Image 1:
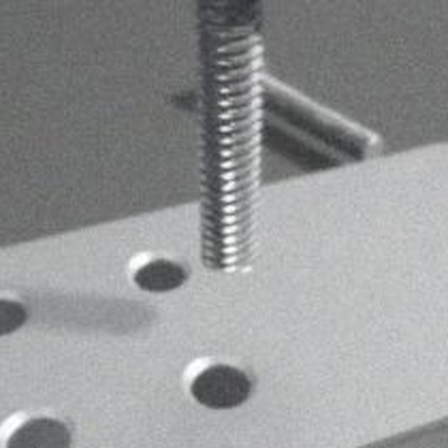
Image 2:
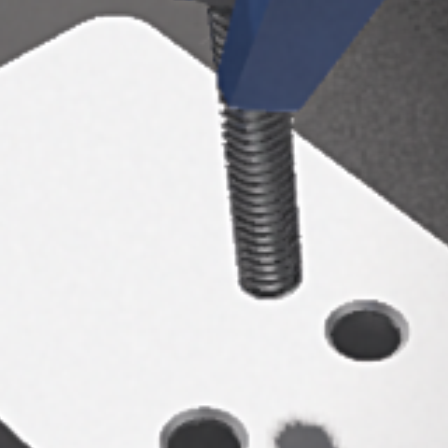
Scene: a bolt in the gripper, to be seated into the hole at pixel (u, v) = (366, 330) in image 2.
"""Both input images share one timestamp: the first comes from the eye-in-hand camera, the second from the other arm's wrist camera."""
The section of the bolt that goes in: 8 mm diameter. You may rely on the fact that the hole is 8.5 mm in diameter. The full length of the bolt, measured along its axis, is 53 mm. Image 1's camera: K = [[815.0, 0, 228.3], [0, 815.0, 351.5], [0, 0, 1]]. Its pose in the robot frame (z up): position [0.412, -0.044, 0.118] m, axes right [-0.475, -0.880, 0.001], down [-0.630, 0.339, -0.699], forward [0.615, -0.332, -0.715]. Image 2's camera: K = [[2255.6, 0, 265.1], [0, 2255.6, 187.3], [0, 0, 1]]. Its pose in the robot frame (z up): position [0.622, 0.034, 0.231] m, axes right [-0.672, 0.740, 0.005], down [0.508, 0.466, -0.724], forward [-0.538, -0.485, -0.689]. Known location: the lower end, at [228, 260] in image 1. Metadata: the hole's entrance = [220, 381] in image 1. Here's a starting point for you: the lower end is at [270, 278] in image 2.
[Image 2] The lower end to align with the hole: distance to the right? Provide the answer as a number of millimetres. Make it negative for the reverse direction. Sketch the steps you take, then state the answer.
Lower end at [270, 278], hole at [366, 330]
Gap along the axis ≈ 11.8 mm
Pushed straight in, it lands at [269, 347]
Its miss has a component of 96.5 px to the left
Scale that way ≈ 8.47 px/mm
Offset = 96.5 / 8.47 = 11.4 mm
So: 11.4
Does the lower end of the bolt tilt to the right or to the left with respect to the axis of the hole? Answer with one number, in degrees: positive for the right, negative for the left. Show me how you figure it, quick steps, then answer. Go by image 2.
Lower end at [270, 278]
20 mm back along its center line: [258, 152]
If it were straight, that would be at [271, 149]
The difference has a component of 12.2 px to the left
At about 9.26 px/mm, that's 12.2 / 9.26 = 1.3 mm
Its back end leans asin(1.3 / 20) = 4° that way, so its lower end points to the right
So: 4
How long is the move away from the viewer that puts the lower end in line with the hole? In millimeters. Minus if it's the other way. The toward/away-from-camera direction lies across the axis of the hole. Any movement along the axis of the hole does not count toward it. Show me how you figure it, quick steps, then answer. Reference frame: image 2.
Image 2: lower end at [270, 278], hole at [366, 330]
Image 1: lower end at [228, 260], hole at [220, 381]
Let g be the gap along the axis, d the offset away from image 2's camera, and s the offset to the right in image 2
s ≈ -11.4 mm
In image 2 it looks 5.4 mm out along the axis: 0.68 g + 0.73 d + 0.02 s = 5.4
In image 1 it looks 16.6 mm out along the axis: 0.67 g - 0.28 d - 0.68 s = 16.6
Solving: g = 11.8 mm, d = -3.3 mm
So: 3.3
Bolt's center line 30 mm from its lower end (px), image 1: [228, 41]
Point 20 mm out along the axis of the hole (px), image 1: [219, 269]
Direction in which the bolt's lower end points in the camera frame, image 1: [0.00, 0.75, 0.66]
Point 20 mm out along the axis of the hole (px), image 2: [372, 209]
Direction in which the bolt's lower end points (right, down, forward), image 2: [0.06, 0.71, 0.71]
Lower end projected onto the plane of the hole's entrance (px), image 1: [228, 322]
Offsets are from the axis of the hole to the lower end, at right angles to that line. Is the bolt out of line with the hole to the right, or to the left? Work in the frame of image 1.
right
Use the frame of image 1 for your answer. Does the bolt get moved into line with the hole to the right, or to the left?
left
